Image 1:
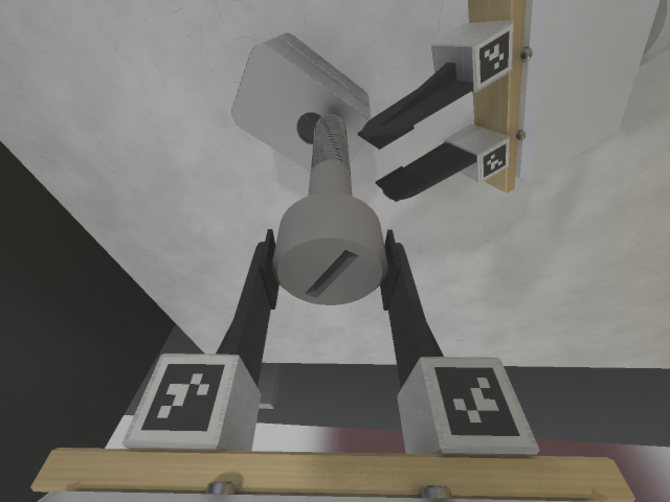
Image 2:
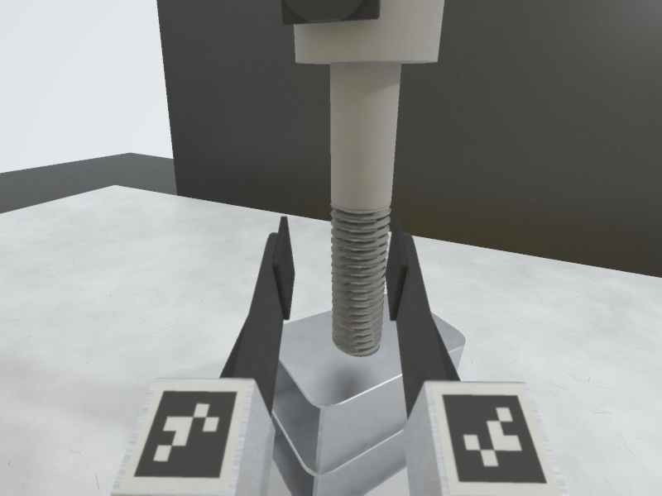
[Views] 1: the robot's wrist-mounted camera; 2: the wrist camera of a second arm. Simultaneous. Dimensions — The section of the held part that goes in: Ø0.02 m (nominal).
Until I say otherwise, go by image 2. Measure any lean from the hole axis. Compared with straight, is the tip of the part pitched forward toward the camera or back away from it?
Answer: The tip is pitched back away from the camera.
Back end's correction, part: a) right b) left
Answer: a
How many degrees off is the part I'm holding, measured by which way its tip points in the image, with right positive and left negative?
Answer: 4°
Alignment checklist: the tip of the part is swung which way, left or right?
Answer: right
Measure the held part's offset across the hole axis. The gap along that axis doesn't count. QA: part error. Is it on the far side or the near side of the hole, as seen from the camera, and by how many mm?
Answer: Near side, 13.9 mm
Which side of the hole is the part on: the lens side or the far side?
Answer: the lens side
